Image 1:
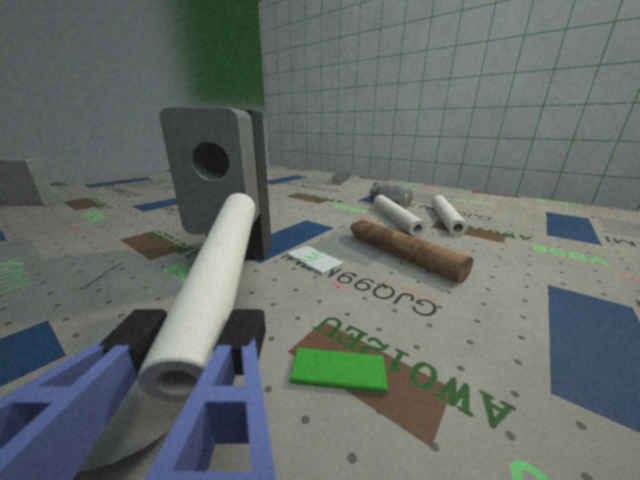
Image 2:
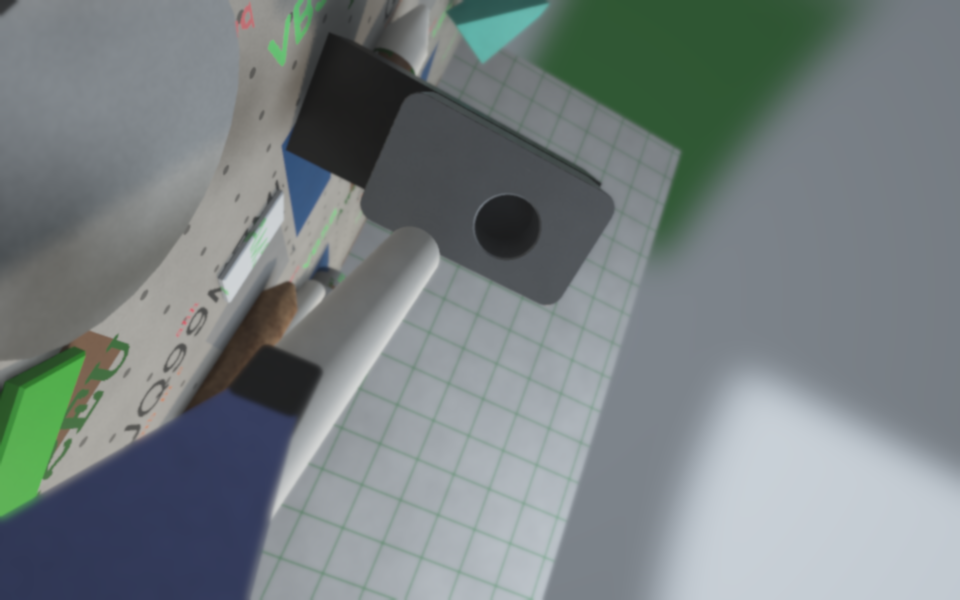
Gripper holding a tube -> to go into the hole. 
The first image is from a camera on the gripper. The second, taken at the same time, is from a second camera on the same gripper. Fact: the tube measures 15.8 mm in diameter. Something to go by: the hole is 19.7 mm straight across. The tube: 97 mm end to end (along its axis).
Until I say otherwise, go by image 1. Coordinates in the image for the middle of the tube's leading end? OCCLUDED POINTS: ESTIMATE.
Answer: [240, 207]
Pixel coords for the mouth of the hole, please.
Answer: [210, 161]
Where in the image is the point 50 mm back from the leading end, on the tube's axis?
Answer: [221, 260]
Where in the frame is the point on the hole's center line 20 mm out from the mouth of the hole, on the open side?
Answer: [194, 166]
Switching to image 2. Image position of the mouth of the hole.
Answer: [507, 227]
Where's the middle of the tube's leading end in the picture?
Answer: [412, 253]
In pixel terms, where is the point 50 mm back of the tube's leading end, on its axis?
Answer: [339, 340]
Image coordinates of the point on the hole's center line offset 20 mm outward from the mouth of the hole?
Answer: [510, 246]
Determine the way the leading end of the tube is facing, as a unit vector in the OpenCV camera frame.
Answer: [0.16, -0.41, 0.90]
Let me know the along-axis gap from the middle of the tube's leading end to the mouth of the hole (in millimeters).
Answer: 11.6 mm
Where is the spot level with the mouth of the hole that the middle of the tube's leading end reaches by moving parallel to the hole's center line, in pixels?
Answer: [417, 241]
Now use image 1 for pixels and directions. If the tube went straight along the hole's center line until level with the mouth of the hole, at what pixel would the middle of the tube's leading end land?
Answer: [245, 201]
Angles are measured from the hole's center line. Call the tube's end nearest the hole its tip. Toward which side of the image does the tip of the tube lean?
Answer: Left
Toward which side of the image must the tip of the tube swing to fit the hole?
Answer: Right
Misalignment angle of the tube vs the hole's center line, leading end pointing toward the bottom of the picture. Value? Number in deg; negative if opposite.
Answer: -7
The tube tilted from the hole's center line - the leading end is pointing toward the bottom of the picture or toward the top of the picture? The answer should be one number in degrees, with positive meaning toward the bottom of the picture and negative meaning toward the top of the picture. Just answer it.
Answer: -7
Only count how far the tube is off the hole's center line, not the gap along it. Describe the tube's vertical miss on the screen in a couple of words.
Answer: Too far down
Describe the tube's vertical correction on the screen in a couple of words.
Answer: Move it up
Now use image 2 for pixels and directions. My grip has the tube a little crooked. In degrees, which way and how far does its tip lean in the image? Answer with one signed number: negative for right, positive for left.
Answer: -9°
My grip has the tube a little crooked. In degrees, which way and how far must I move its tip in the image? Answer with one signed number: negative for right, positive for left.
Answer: 9°
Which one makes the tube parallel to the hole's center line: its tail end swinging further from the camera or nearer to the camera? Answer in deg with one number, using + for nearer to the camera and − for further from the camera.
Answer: 4
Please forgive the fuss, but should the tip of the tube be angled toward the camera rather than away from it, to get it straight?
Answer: No
